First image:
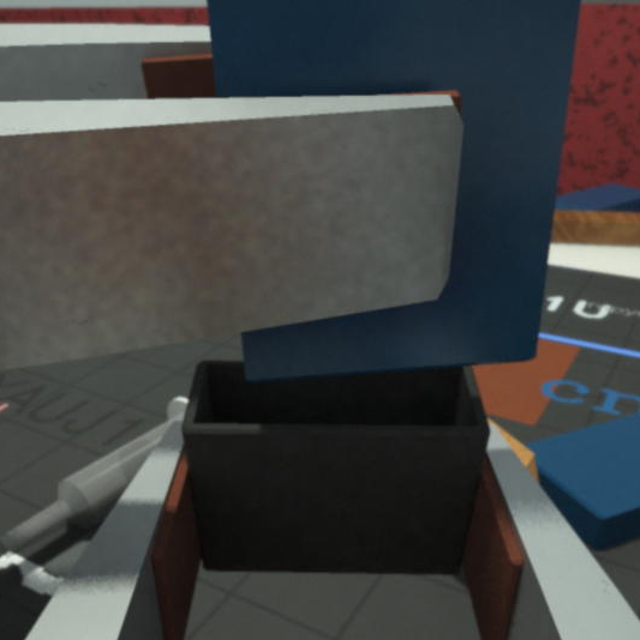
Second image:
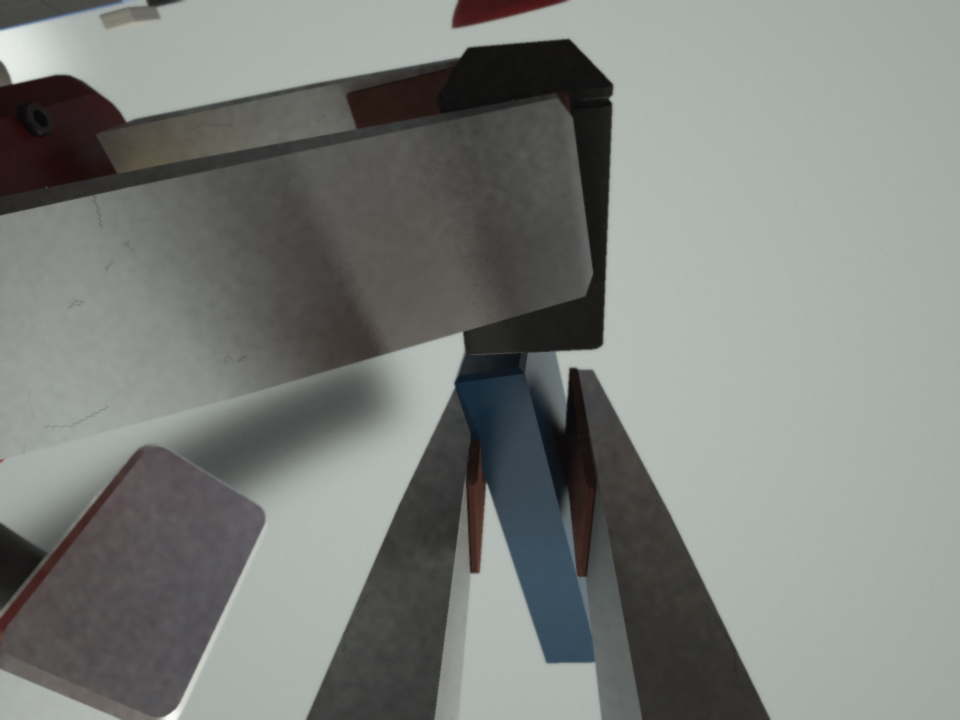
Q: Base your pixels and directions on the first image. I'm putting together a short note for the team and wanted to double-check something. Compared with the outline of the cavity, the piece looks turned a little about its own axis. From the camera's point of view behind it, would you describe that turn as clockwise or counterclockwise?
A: Counterclockwise

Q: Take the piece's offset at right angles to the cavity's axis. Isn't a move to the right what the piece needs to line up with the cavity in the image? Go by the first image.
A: No

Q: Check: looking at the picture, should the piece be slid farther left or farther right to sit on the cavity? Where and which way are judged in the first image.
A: Farther left

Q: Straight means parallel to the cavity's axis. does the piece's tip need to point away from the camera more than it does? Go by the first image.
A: yes

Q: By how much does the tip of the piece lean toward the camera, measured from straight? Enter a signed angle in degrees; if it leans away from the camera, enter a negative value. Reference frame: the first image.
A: 10°

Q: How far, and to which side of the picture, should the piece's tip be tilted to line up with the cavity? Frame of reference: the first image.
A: 4° to the left

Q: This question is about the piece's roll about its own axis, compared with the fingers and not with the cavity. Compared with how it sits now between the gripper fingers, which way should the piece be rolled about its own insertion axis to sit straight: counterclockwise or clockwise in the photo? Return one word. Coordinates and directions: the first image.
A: clockwise

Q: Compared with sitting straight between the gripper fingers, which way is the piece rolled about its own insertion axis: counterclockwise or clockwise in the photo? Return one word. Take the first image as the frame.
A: counterclockwise

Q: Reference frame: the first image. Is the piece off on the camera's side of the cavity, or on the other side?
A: the camera's side

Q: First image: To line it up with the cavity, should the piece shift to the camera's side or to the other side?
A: the other side
